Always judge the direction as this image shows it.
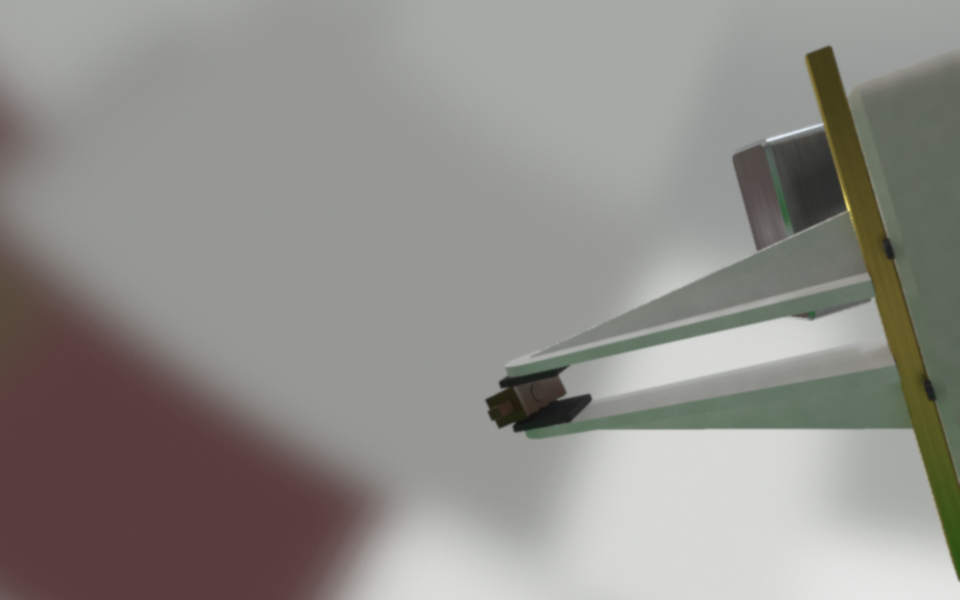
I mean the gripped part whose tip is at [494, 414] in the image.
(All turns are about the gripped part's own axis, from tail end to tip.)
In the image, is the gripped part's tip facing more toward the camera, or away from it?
Toward
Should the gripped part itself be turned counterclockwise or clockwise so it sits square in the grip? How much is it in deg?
12° clockwise
